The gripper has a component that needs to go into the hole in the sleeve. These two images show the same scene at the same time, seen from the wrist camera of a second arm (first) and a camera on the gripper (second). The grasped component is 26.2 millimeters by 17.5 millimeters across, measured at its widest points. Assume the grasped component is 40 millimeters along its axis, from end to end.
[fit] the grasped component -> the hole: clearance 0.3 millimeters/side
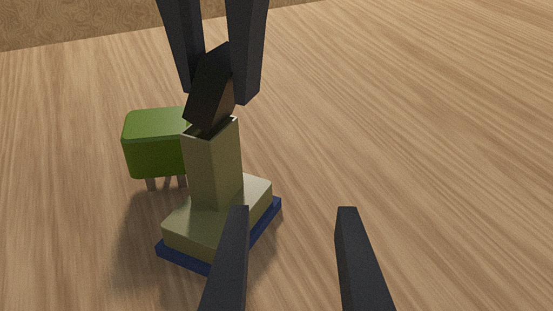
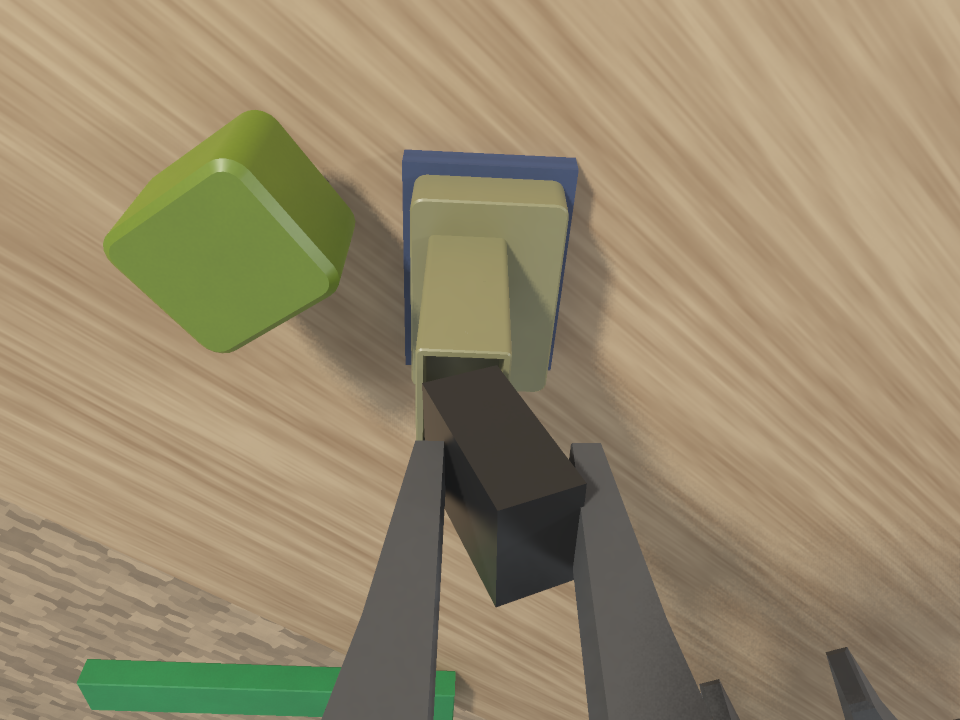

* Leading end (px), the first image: [207, 115]
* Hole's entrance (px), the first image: [209, 125]
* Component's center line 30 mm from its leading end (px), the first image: [222, 72]
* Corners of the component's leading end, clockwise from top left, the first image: [181, 117], [207, 98], [232, 114], [207, 134]
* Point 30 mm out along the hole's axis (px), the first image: [202, 77]
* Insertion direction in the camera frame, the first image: [0.03, 0.81, 0.59]
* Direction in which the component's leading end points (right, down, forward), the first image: [-0.36, 0.69, 0.63]
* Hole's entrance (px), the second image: [461, 402]
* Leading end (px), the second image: [460, 421]
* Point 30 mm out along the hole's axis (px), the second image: [458, 502]
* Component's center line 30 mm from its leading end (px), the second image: [516, 511]
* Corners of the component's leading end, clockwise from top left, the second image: [421, 383], [497, 365], [495, 454], [426, 474]
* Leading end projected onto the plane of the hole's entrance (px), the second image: [461, 402]
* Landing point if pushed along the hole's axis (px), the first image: [208, 125]
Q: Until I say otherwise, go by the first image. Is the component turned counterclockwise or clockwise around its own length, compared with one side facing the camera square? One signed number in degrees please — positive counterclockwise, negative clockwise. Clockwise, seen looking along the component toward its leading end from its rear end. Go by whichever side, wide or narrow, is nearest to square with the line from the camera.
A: -21
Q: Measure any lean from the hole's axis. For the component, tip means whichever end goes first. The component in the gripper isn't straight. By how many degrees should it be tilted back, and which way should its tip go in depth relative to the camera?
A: 11°, tip toward the camera
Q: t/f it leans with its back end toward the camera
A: true
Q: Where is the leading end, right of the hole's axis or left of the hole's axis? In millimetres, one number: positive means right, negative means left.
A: 0.0
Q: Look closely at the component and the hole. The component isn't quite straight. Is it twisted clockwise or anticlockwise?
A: anticlockwise
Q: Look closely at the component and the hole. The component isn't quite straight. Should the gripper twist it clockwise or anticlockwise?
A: clockwise
